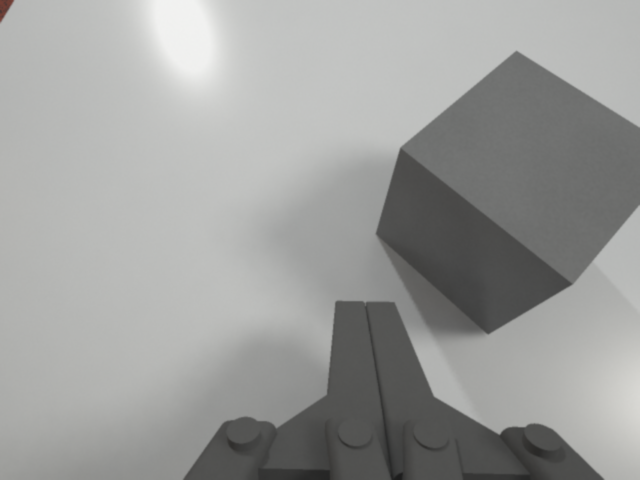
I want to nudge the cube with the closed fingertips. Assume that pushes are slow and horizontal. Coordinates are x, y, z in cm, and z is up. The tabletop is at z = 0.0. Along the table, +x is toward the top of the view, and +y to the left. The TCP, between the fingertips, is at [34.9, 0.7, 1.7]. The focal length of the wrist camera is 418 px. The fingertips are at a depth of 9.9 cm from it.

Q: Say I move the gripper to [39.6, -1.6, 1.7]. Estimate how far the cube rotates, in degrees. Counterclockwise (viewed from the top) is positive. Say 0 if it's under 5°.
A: -23

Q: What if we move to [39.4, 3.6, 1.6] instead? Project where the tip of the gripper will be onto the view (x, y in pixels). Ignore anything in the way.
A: [254, 179]

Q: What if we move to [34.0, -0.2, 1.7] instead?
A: [402, 379]

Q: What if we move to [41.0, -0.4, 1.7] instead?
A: [391, 135]

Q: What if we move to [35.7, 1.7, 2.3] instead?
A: [319, 299]
